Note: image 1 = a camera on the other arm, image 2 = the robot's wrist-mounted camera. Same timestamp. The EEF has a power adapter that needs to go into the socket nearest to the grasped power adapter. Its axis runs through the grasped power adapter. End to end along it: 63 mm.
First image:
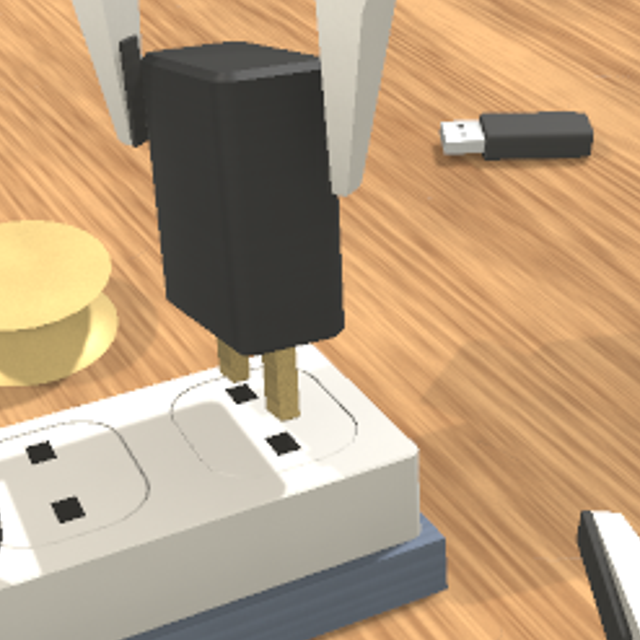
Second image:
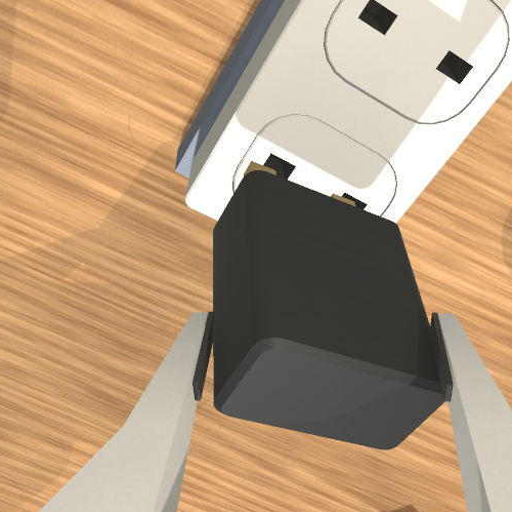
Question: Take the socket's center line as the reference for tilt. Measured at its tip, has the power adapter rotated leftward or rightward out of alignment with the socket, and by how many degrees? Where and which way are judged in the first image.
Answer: Leftward, 2°
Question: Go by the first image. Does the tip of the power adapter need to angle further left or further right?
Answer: Further right
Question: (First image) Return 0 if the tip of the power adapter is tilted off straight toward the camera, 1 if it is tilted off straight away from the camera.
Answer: 0
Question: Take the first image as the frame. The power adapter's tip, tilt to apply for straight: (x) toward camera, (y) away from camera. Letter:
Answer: y
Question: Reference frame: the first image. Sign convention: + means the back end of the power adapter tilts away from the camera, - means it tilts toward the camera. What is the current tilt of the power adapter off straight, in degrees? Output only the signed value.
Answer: +7
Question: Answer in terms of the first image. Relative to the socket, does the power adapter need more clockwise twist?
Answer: Yes.
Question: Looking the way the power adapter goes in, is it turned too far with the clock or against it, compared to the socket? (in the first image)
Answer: Against it
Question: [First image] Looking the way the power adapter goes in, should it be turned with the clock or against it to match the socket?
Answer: With it
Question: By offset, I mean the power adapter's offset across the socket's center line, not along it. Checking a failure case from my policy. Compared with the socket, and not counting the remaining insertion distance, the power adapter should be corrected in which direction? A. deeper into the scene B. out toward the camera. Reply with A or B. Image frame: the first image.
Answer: A
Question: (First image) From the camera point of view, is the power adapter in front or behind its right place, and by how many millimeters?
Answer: In front, 6.8 mm
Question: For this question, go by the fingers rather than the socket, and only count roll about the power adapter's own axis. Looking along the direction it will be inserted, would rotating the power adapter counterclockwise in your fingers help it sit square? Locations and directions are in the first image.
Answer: Yes
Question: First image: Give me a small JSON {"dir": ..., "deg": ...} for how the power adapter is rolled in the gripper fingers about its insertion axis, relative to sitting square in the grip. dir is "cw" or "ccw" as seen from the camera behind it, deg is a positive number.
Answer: {"dir": "cw", "deg": 30}
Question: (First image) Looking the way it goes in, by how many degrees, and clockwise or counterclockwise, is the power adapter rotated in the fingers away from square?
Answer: It's rotated 30° clockwise away from square.
